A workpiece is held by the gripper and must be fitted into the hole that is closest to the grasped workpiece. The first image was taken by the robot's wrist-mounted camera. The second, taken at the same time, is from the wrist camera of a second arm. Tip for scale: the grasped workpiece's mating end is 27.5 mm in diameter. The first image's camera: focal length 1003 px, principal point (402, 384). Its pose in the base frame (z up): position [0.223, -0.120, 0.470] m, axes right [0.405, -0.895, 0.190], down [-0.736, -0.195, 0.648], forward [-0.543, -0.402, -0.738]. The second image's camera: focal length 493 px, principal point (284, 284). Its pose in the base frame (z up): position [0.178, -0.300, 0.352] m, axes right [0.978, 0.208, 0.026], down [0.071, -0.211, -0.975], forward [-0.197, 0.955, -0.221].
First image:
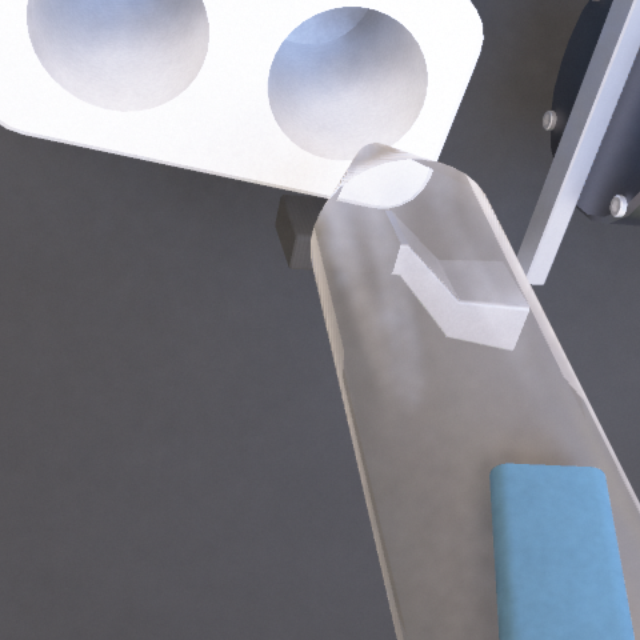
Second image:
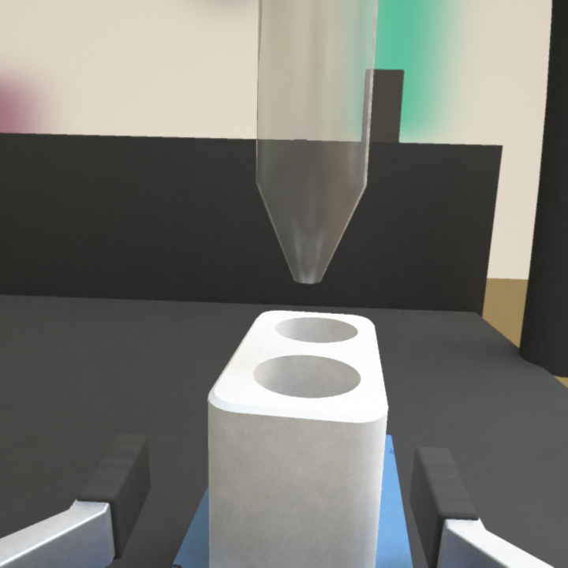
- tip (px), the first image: (374, 161)
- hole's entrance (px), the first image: (348, 87)
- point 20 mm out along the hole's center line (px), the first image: (366, 138)
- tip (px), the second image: (307, 280)
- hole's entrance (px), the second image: (306, 374)
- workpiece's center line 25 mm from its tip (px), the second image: (310, 183)
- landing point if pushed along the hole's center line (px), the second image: (303, 374)
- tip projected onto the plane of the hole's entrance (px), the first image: (350, 92)
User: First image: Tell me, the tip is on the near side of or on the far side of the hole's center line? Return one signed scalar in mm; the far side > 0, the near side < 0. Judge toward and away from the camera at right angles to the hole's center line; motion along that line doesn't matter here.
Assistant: 0.9
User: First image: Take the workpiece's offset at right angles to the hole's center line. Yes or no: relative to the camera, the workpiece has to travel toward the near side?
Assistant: Yes
